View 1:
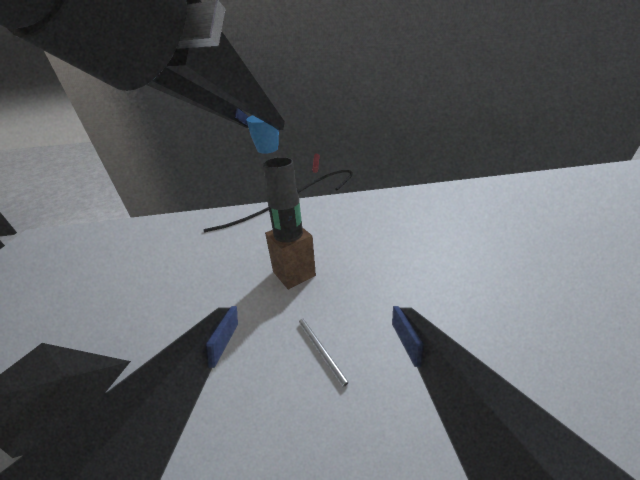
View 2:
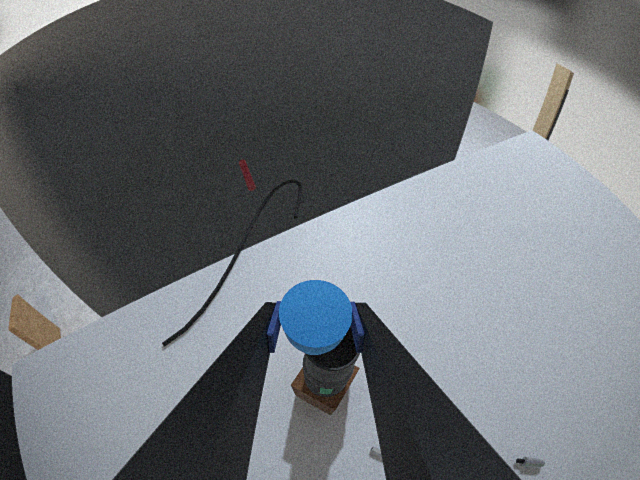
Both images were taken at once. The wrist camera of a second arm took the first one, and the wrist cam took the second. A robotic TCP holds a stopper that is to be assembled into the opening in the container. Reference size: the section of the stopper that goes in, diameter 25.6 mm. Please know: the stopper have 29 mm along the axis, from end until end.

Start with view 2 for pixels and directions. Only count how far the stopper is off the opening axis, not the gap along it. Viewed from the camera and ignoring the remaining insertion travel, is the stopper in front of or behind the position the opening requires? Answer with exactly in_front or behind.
in_front
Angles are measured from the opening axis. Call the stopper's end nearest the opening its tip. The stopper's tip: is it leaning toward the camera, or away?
away
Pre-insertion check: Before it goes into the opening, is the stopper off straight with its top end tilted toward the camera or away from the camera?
Its top end is tilted 3.7° toward the camera.
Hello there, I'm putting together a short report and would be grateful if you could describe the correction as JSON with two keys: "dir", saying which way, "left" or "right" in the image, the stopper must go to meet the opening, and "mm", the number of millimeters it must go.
{"dir": "right", "mm": 9}
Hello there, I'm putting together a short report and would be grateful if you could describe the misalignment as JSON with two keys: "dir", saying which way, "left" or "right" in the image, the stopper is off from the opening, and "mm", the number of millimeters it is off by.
{"dir": "left", "mm": 9}
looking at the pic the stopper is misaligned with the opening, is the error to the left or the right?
to the left
